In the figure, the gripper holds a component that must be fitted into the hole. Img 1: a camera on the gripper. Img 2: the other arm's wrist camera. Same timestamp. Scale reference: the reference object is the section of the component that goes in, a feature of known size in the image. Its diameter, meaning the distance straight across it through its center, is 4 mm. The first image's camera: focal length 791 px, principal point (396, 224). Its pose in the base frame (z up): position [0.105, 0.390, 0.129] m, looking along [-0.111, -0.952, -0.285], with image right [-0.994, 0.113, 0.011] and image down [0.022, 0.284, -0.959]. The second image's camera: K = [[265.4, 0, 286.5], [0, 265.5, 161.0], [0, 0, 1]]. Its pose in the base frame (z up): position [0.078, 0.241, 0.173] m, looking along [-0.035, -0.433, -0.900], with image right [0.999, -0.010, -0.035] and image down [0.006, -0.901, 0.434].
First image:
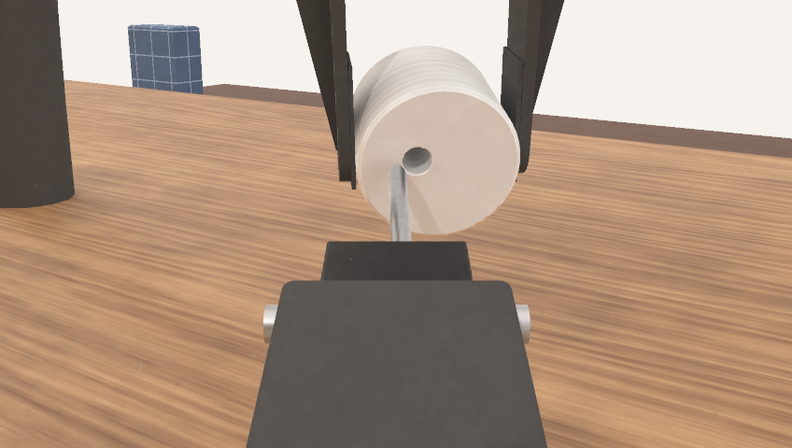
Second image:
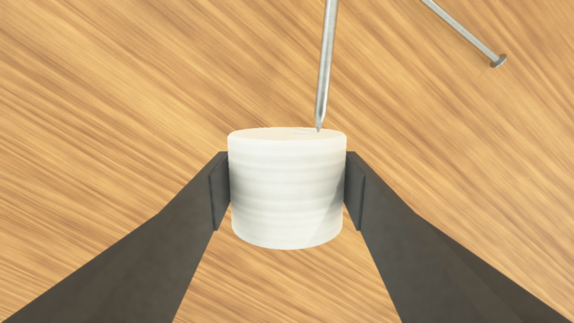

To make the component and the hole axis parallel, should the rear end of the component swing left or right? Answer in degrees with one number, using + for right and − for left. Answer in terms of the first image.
4

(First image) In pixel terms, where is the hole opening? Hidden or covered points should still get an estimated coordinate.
(417, 161)

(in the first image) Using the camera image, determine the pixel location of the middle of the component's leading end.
(396, 163)

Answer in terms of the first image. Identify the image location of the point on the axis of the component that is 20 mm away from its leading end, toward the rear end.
(399, 203)

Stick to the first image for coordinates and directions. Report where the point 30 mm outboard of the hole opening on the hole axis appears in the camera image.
(436, 224)

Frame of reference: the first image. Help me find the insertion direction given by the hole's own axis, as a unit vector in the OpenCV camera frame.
[-0.11, -0.49, 0.87]

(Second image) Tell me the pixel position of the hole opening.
(303, 132)

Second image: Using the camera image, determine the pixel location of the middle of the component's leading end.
(318, 132)

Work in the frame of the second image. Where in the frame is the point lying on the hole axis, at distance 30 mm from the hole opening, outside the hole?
(304, 33)

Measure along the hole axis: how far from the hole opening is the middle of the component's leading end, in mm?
0.2 mm

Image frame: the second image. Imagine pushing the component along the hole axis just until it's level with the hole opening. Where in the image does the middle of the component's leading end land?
(318, 132)

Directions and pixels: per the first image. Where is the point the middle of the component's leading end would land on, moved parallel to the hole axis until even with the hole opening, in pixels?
(396, 162)
